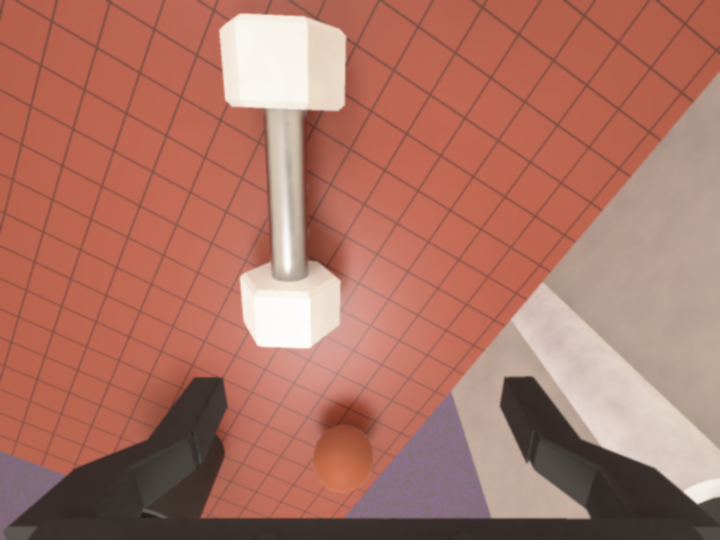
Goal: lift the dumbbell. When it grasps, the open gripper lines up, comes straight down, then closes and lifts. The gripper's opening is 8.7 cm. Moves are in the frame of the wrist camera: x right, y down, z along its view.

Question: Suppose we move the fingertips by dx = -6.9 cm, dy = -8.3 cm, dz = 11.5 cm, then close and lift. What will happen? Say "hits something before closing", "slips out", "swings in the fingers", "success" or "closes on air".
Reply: success

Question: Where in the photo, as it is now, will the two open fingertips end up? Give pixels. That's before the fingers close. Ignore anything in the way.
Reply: (178, 197) and (320, 197)

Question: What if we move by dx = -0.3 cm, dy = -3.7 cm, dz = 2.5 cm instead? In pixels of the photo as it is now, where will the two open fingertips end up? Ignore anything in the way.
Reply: (241, 274) and (469, 273)

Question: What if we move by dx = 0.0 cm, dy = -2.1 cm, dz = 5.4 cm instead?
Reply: (266, 308) and (458, 308)
